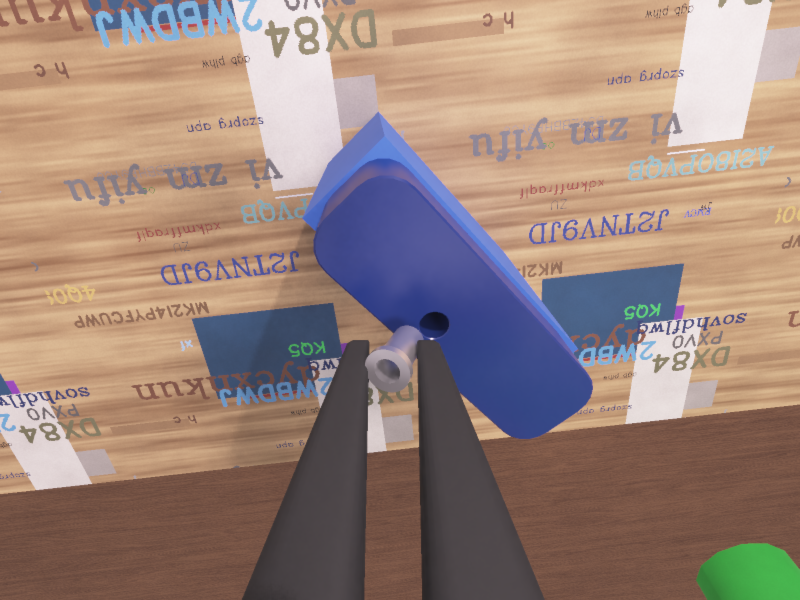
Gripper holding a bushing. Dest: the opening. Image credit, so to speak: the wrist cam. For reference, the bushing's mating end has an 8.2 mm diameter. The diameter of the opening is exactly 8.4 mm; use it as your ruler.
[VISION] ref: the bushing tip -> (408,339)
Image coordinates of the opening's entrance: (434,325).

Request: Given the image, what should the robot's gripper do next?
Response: Swing the bushing's rear end 21.0° to the right and 8.4° further from the camera, pivoting on its tip. Shift the bushing 7.5 mm to the right and 3.2 mm further from the camera. Then slide it straight in.
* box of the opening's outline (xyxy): [419, 312, 449, 338]
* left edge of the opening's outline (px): (419,328)
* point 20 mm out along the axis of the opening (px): (445,367)
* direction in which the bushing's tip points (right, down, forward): [0.33, -0.34, 0.88]
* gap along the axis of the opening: 9.8 mm
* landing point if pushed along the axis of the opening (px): (405,321)
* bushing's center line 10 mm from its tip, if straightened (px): (411,362)
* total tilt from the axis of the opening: 22.5°
